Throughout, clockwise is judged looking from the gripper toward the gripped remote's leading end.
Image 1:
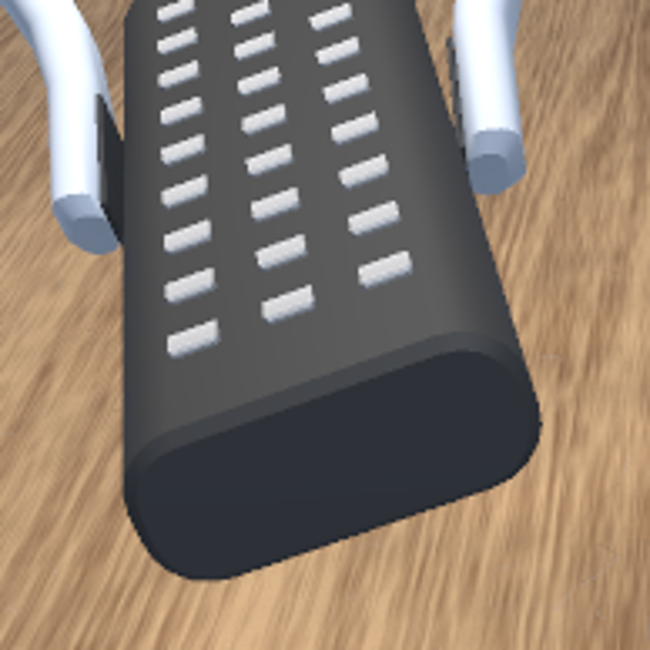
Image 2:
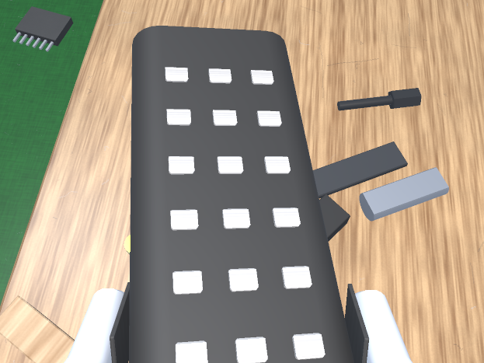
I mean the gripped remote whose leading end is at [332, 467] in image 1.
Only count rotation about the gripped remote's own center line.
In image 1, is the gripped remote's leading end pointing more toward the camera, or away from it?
toward

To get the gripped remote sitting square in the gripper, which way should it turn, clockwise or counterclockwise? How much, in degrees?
counterclockwise, 9 degrees
